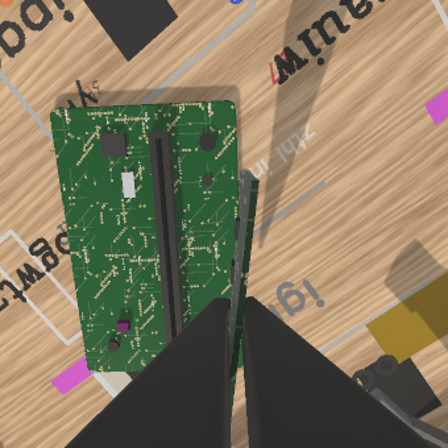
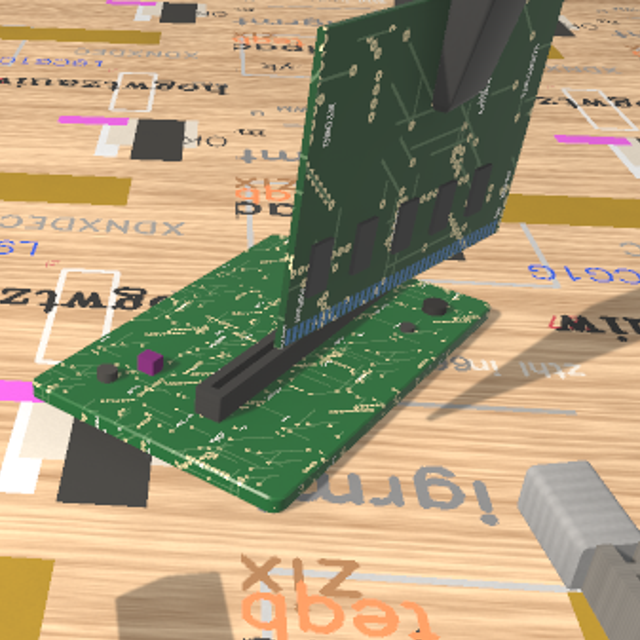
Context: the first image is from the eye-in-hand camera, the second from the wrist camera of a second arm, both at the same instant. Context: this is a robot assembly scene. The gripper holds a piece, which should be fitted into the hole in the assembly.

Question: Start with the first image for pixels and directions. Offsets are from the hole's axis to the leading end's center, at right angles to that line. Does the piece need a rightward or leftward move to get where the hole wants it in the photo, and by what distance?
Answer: Leftward, 26.9 mm
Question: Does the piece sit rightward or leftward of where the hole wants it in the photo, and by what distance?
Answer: Rightward, 26.9 mm
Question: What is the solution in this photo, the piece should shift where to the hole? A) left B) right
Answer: A
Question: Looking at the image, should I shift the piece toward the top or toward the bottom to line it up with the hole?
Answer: Shift it toward the top of the image.
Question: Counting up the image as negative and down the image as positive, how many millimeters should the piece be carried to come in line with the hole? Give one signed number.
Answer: -10.6 mm
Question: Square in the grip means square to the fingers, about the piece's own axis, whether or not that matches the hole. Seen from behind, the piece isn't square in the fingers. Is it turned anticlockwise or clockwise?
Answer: clockwise
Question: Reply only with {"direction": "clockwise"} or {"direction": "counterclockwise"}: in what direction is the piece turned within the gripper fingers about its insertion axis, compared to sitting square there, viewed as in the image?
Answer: {"direction": "clockwise"}
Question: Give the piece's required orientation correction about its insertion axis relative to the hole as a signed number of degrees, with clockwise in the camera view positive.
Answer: -8°
